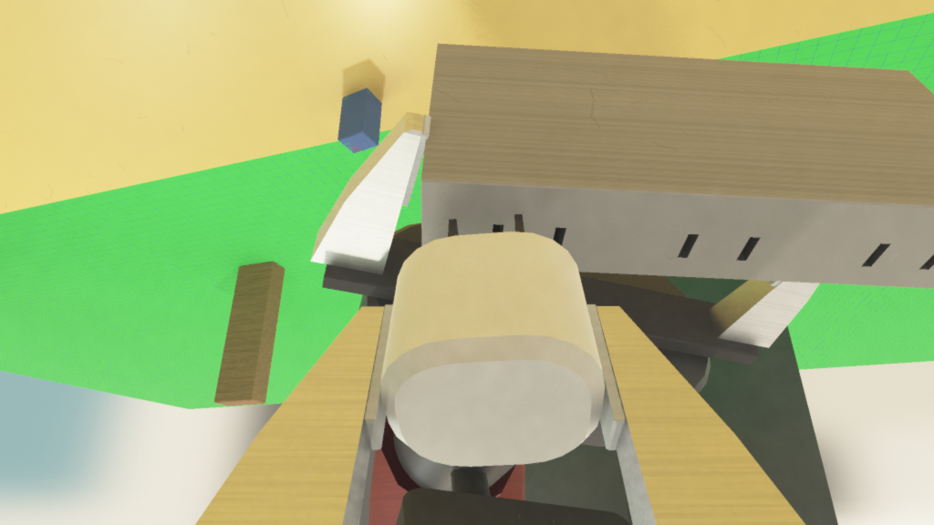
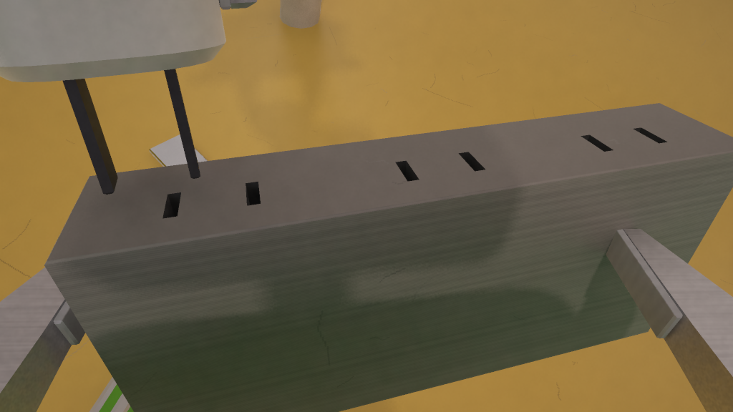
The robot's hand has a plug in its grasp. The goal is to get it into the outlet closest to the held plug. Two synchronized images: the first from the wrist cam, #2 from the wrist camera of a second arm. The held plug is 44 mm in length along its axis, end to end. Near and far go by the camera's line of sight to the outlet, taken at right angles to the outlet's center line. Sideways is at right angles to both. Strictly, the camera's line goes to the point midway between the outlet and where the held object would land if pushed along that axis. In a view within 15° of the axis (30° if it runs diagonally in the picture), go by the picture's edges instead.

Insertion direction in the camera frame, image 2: [0.01, 0.81, 0.58]
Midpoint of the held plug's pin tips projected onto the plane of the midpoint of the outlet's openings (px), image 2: [159, 192]
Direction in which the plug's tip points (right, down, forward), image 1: [0.01, -0.62, 0.78]
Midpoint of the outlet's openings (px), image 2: [213, 198]
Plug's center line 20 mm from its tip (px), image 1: [488, 297]

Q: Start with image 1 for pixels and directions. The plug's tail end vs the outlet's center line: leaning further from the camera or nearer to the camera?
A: Nearer

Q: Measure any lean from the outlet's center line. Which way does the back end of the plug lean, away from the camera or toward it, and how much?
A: Toward the camera, 8 degrees.

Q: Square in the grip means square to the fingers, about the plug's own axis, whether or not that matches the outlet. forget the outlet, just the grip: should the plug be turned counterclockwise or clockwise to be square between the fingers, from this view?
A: clockwise

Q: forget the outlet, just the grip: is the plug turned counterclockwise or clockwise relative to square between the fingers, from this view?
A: counterclockwise
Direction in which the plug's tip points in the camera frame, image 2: [0.04, 0.89, 0.46]
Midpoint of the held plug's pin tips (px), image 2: [154, 179]

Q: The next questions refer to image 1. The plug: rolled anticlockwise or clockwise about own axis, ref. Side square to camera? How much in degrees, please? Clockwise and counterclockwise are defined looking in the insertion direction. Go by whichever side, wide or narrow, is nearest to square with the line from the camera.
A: 2° anticlockwise
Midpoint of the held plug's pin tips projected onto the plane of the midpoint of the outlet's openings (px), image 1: [486, 220]
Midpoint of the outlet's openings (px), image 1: [527, 238]
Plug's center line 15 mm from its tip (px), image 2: [127, 87]

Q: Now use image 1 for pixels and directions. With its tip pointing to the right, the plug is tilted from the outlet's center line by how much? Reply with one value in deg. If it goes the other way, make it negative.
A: -1

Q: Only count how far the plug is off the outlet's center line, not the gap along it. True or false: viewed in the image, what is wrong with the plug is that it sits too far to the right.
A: False

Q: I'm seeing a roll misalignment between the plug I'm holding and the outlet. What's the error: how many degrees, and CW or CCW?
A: 8° CCW

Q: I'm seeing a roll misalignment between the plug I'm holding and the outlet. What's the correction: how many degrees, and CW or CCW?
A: 8° CW
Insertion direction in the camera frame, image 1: [0.02, -0.73, 0.68]
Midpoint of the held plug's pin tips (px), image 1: [486, 228]

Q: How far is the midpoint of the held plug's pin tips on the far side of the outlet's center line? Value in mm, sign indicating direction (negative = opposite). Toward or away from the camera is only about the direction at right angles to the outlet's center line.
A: -5.7
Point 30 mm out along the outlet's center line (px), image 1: [537, 362]
